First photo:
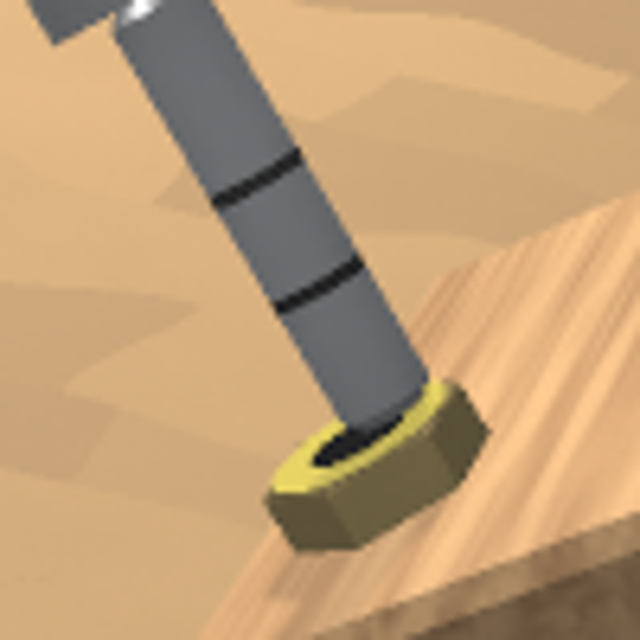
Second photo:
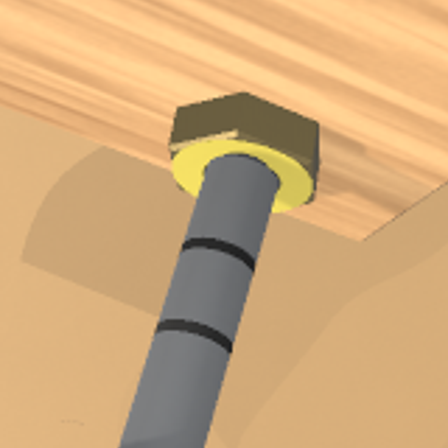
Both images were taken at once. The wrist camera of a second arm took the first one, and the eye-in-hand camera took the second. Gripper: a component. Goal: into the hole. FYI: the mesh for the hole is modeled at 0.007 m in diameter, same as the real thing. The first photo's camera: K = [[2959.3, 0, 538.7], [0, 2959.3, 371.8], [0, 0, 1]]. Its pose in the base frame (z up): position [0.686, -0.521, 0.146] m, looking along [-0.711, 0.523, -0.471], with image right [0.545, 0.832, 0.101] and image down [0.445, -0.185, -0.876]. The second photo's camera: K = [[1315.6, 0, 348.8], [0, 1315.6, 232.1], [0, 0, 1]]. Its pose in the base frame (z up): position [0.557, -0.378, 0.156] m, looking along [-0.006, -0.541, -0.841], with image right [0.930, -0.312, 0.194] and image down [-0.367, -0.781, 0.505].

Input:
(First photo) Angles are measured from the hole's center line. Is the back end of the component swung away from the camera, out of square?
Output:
Yes
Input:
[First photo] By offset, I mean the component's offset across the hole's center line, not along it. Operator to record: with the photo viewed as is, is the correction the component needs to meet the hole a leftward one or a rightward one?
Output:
Leftward
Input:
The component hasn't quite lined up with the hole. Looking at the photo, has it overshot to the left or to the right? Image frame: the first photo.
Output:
It has overshot to the right.
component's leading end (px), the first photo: (393, 412)
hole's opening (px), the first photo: (358, 437)
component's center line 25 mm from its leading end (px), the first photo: (189, 64)
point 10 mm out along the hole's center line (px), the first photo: (278, 303)
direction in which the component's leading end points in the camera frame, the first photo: [0.49, 0.85, 0.19]
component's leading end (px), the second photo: (245, 166)
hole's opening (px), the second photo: (242, 178)
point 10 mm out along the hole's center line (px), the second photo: (223, 279)
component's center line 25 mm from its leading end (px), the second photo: (165, 435)
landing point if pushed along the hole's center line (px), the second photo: (246, 163)
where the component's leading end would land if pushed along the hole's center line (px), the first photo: (396, 417)
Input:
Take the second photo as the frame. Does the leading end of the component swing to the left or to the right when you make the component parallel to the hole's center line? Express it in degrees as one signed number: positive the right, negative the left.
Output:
-5
